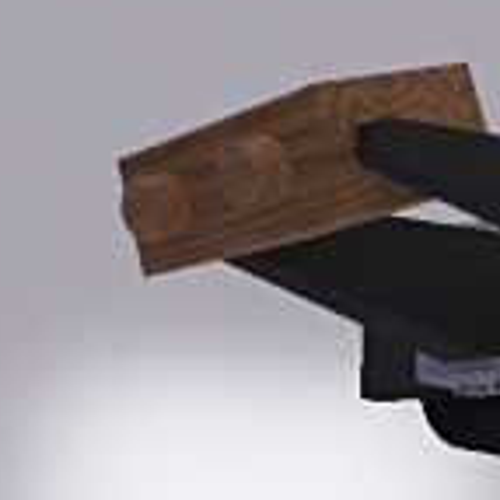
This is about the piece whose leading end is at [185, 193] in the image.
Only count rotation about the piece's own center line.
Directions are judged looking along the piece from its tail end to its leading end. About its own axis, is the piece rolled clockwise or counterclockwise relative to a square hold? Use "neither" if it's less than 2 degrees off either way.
Clockwise
